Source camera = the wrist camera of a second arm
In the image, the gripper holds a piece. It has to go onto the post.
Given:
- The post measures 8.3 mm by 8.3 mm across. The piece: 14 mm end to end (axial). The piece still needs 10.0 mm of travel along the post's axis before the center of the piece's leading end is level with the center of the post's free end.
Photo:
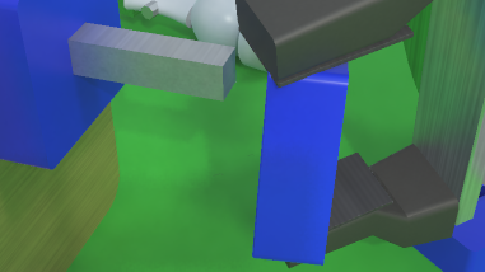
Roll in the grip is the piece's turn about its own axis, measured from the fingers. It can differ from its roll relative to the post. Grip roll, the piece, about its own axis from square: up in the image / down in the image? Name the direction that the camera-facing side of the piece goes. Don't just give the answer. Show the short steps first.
Across its leading end, its midline runs from [259, 214] to [275, 38]
Square in the fingers, that would run from [263, 187] to [271, 63]
So it's rolled about 27° up in the image
Answer: up

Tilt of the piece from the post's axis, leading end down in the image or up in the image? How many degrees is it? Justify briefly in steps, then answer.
Leading end at [266, 131]
10 mm back along its center line: [314, 136]
If it were straight, that would be at [313, 140]
The difference has a component of 3.5 px up in the image
At about 4.87 px/mm, that's 3.5 / 4.87 = 0.7 mm
Its tail end leans asin(0.7 / 10) = 4° that way, so its leading end points down in the image
Answer: 4 degrees down

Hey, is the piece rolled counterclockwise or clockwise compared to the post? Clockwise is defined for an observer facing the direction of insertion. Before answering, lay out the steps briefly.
Across its leading end, its midline runs from [259, 214] to [275, 38]
Matched to the post, that would run from [261, 203] to [273, 47]
So it's rolled about 13° clockwise
Answer: clockwise

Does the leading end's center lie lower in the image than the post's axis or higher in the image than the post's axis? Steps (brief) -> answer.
Leading end at [266, 131], post at [229, 74]
Gap along the axis ≈ 10.0 mm
Pushed straight on, it lands at [221, 123]
Its miss has a component of 49.6 px down in the image
Scale that way ≈ 4.82 px/mm
Offset = 49.6 / 4.82 = 10.3 mm
Answer: lower

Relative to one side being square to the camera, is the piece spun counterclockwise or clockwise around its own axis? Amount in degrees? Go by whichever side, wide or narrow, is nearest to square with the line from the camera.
22 degrees counterclockwise

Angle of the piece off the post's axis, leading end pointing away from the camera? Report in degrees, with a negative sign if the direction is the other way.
-11

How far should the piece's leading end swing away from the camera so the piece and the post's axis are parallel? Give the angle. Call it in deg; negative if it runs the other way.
11

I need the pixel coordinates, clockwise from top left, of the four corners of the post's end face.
[235, 47], [235, 81], [223, 101], [222, 66]

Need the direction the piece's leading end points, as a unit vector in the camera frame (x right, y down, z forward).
[-0.99, -0.11, 0.00]

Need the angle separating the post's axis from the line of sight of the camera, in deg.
74

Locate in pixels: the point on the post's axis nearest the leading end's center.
[275, 82]
